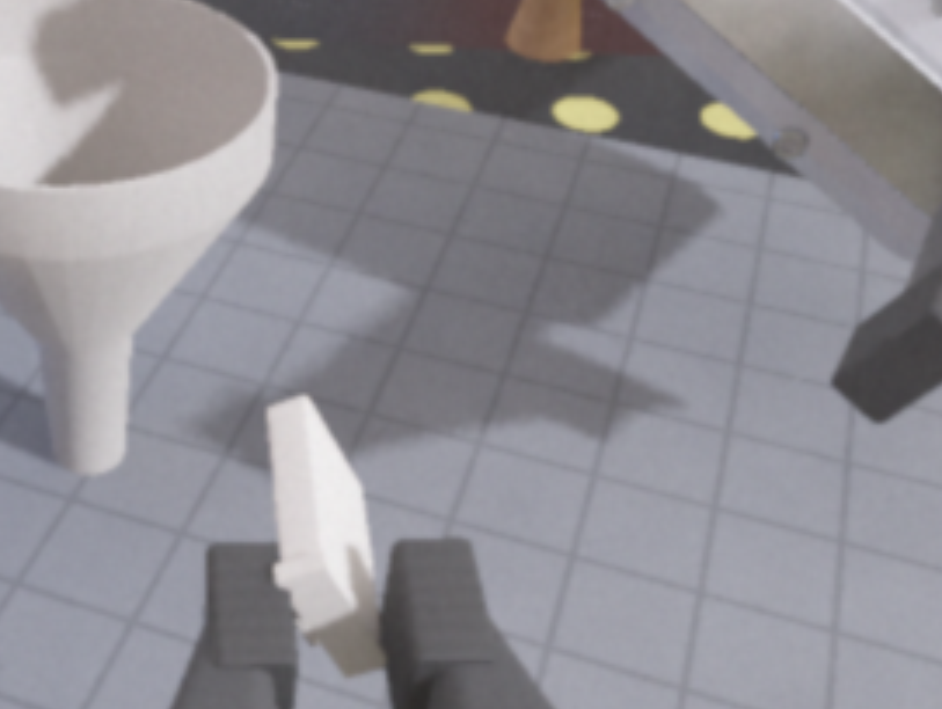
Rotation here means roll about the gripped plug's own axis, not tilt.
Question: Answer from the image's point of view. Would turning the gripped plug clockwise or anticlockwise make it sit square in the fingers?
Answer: Clockwise
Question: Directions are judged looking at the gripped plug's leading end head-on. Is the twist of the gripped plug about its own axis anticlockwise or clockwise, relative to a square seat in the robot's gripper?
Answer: Clockwise
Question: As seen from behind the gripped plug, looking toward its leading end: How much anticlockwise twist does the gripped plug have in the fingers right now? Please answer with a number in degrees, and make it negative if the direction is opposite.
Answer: +25.9
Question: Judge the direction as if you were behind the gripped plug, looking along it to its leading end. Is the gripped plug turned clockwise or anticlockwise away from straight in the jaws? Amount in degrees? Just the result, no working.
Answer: 25.9° anticlockwise
